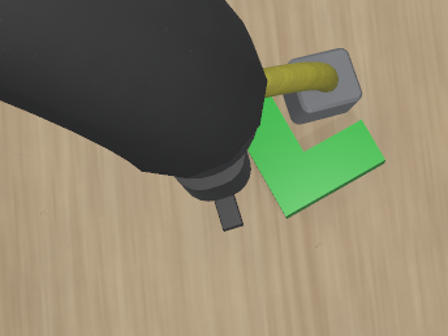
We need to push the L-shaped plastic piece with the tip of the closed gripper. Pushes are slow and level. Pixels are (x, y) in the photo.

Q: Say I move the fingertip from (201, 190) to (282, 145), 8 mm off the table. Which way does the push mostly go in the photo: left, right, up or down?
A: right

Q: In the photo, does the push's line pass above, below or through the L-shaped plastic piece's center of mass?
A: Above it

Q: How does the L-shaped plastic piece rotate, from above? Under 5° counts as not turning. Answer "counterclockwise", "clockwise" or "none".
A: clockwise
